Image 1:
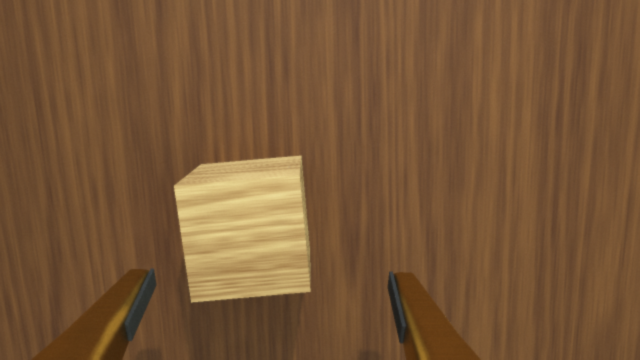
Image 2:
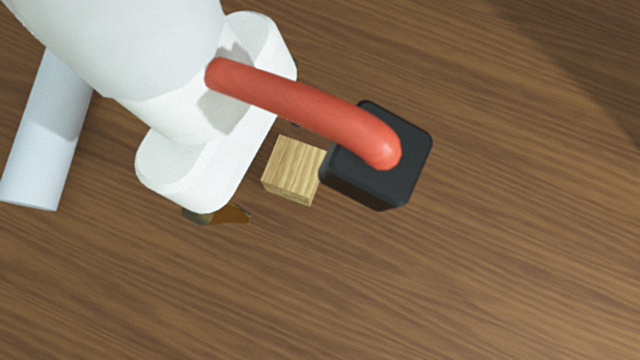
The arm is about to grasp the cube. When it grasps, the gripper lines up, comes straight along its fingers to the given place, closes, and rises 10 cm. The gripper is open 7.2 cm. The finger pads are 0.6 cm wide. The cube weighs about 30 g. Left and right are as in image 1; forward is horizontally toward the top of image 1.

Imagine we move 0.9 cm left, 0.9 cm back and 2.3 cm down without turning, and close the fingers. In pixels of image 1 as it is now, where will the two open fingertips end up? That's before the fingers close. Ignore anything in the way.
(150, 275) and (351, 277)

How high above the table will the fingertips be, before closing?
1.1 cm

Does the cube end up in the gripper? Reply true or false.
false
